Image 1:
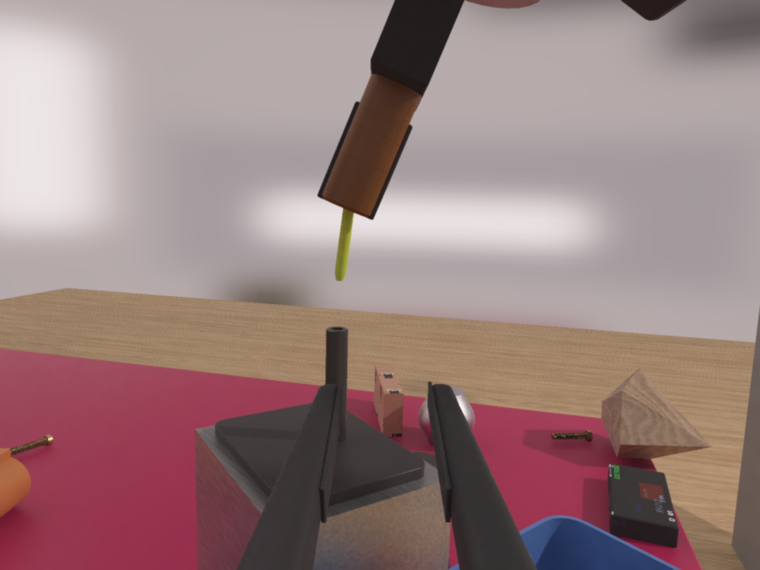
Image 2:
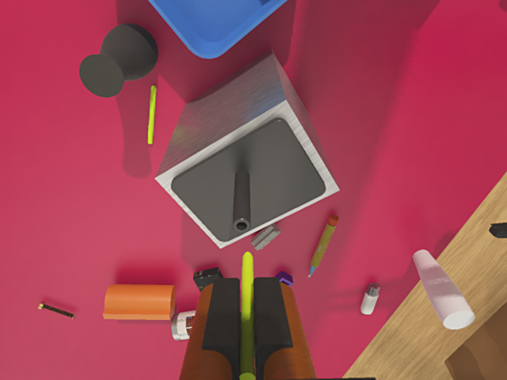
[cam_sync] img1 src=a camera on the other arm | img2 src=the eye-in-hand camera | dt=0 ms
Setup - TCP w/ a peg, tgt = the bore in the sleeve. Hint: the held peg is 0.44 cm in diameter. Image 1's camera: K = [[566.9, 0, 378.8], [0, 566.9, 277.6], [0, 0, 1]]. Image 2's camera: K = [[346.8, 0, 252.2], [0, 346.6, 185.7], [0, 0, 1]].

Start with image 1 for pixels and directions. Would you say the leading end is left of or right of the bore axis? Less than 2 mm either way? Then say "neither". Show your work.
Leading end at (339, 280), bore at (337, 328)
Gap along the axis ≈ 19.3 mm
Pushed straight in, it lands at (338, 330)
Its miss has a component of 1.4 px right
Scale that way ≈ 2.6 px/mm
Offset = 1.4 / 2.6 = 0.5 mm
Final answer: neither
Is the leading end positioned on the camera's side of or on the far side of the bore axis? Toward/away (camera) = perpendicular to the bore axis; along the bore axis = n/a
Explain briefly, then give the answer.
Image 1: leading end at (339, 280), bore at (337, 328)
Image 2: leading end at (247, 254), bore at (241, 226)
Let g be the gap along the axis, d the offset away from image 1's camera, and s the offset to the right in image 1
s ≈ 0.5 mm
In image 1 it looks 18.2 mm out along the axis: 0.97 g + 0.22 d = 18.2
In image 2 it looks 2.7 mm across the axis (right is positive): -1.0 d - 0.08 s = 2.7
Solving: g = 19.4 mm, d = -2.7 mm
Final answer: Camera's side
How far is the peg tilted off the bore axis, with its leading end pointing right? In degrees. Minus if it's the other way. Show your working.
Leading end at (339, 280)
20 mm back along its center line: (346, 228)
If it were straight, that would be at (340, 227)
The difference has a component of 5.9 px right
At about 2.68 px/mm, that's 5.9 / 2.68 = 2.2 mm
Its tail end leans asin(2.2 / 20) = 6° that way, so its leading end points left
Final answer: -6
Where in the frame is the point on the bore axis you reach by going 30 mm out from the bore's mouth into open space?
(338, 251)
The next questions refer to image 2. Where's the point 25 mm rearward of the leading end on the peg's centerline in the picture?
(247, 298)
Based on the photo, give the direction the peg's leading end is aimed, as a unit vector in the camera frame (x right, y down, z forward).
[-0.01, -0.45, 0.89]
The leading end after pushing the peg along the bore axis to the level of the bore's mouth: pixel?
(247, 224)
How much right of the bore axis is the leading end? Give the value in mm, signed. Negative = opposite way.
+2.7
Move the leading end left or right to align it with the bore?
Left
